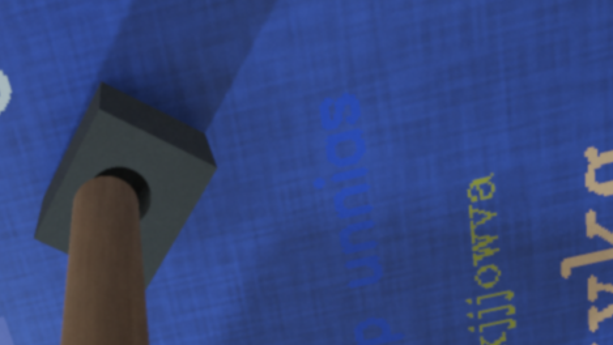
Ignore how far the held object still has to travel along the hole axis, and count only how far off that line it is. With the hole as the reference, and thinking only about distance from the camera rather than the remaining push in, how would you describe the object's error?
Closer to the camera than the target

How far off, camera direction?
8.1 mm too close to the camera.

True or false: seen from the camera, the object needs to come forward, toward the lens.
False

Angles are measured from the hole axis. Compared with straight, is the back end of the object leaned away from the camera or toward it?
Away from the camera

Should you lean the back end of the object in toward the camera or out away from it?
toward

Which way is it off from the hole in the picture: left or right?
Left

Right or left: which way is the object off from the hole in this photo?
It's off to the left.
